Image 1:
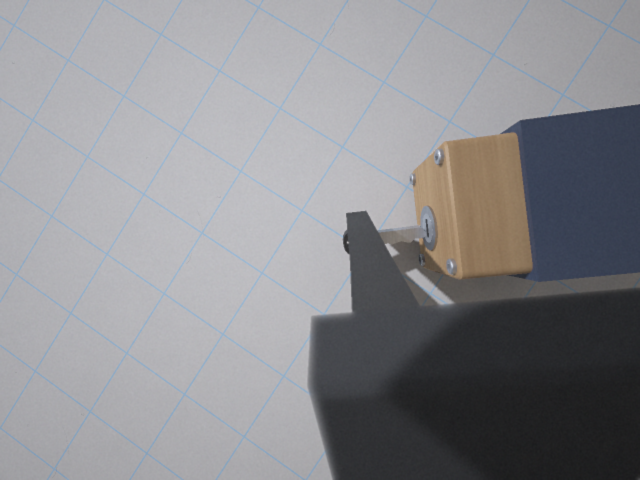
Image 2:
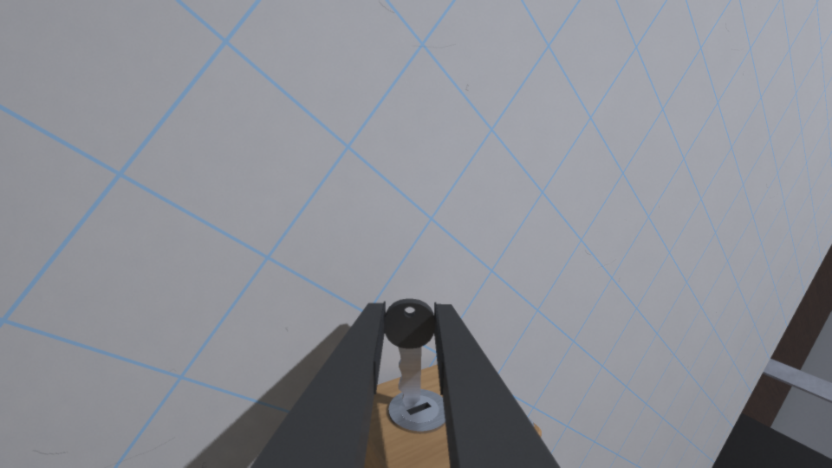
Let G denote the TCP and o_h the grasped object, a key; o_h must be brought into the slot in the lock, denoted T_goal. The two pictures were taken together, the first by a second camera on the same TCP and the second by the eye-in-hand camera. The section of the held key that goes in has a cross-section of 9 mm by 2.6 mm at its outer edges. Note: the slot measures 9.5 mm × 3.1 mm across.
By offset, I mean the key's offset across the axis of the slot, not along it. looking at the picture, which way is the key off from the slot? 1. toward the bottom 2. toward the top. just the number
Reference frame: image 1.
1
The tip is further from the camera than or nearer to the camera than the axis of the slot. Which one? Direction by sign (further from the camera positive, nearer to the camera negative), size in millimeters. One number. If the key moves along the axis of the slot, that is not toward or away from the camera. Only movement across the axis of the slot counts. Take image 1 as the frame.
+3.9
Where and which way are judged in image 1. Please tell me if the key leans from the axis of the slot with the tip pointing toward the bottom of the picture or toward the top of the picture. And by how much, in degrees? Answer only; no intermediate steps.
up, 1 degree
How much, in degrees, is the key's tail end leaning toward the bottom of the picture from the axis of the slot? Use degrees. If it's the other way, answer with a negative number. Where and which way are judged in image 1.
+1
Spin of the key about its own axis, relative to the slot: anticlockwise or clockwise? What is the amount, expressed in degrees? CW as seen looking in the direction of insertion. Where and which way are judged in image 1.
clockwise, 31 degrees
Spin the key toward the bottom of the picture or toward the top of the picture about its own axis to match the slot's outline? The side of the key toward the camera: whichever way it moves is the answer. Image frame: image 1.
up
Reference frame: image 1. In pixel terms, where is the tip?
x=425, y=233
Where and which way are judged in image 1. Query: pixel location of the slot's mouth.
x=427, y=228
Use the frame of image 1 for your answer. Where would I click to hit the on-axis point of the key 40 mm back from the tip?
x=349, y=242
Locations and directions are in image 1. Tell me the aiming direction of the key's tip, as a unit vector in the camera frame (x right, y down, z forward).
[0.99, -0.12, -0.07]
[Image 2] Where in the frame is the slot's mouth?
x=419, y=408
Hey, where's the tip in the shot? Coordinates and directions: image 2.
x=408, y=404
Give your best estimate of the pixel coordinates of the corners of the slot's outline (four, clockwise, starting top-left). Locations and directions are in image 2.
x=406, y=410, x=427, y=402, x=431, y=406, x=410, y=415
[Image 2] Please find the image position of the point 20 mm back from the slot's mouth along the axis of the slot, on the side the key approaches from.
x=420, y=362
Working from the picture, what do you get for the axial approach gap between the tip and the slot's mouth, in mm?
0.2 mm
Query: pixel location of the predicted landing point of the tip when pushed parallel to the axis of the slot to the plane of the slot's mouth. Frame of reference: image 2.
x=408, y=404
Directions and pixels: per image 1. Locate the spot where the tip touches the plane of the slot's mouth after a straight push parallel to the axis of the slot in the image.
x=425, y=233
